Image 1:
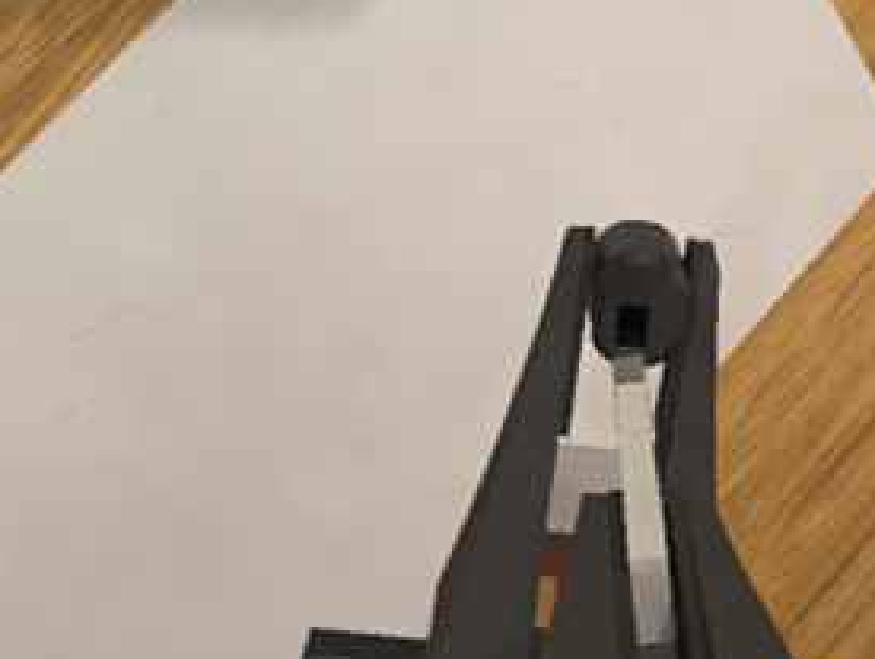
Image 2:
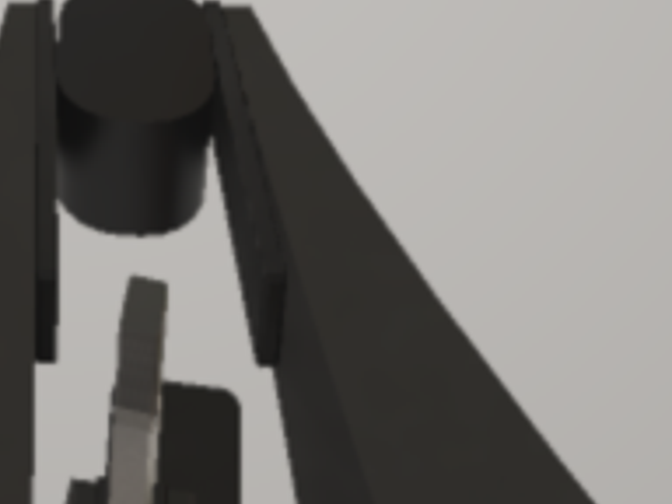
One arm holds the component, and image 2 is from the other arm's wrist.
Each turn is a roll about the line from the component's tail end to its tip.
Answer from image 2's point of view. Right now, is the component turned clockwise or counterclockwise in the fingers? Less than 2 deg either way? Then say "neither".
Clockwise
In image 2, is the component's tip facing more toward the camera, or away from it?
Toward
